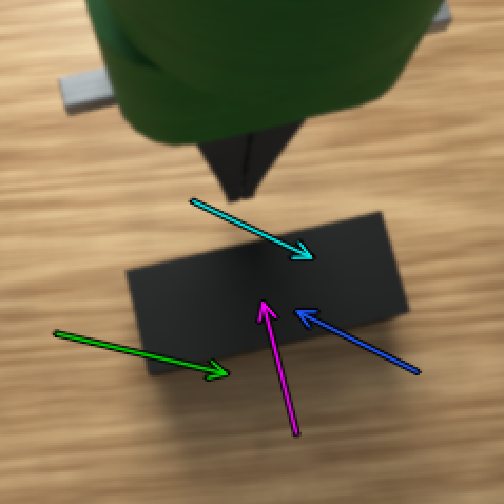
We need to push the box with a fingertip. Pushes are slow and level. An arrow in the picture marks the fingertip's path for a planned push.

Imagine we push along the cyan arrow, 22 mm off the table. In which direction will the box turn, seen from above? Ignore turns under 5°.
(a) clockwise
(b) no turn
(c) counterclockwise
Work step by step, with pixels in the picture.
The push goes from [192, 201] to [310, 257].
In the picture, it goes mostly right.
The center of mass is at [264, 296].
The push's line passes above the center of mass.
Pushing right, above the center of mass, turns it clockwise.
Answer: a
